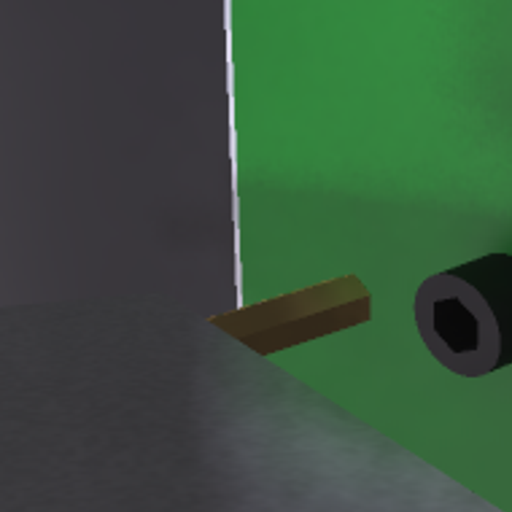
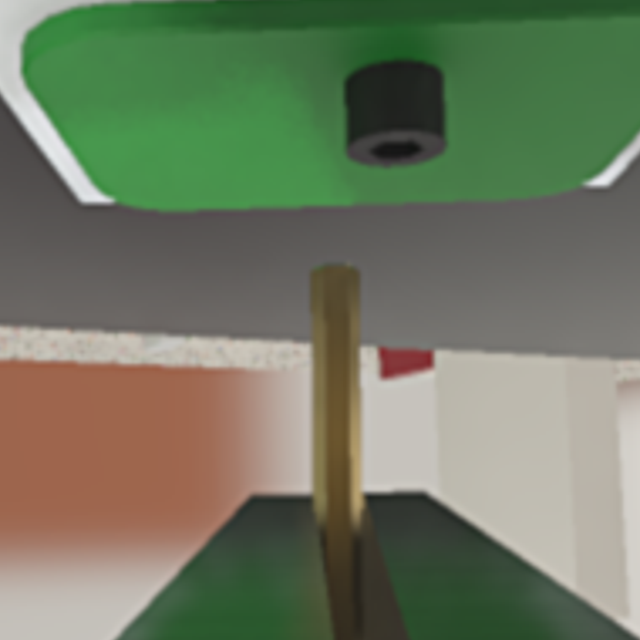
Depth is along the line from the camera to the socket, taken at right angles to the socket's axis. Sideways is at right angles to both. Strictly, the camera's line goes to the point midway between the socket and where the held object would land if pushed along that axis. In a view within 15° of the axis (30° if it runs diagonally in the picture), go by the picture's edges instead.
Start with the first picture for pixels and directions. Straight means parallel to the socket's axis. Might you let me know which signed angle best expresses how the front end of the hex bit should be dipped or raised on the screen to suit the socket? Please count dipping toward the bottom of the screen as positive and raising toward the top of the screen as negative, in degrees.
-2.0°
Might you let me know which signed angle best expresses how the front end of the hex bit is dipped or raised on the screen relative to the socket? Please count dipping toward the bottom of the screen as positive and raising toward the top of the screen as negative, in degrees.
+2.0°
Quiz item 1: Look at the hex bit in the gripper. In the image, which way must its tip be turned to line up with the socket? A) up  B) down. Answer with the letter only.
A
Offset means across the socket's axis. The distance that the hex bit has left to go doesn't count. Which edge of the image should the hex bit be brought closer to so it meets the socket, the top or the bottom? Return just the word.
bottom
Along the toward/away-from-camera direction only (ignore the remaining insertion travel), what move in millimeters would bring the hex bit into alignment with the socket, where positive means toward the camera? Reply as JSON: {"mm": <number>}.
{"mm": -2.8}
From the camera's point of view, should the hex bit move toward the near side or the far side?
Toward the far side.
